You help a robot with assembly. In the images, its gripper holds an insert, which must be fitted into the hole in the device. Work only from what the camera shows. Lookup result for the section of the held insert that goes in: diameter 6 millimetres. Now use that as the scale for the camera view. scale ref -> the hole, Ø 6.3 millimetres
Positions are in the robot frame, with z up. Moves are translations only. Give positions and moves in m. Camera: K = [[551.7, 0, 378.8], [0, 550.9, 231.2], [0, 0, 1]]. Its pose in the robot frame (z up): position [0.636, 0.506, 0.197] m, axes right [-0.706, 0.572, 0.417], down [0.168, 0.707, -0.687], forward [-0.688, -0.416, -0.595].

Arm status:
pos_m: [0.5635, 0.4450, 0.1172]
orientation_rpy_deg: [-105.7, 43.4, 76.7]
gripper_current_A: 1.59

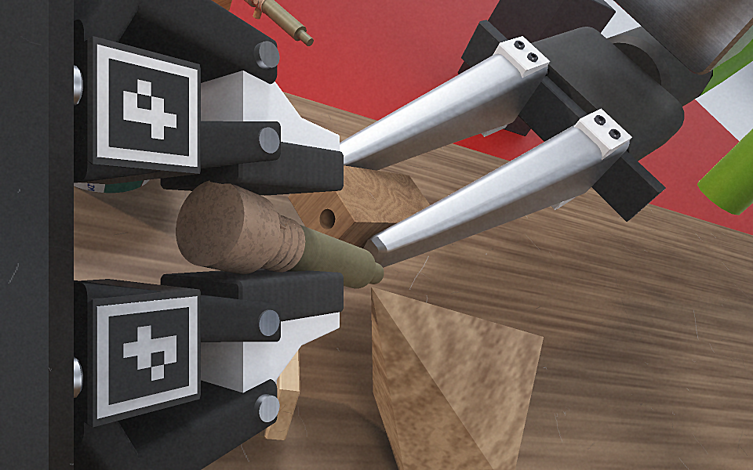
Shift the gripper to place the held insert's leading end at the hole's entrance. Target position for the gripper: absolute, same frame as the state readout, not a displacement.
[0.5628, 0.4207, 0.1147]
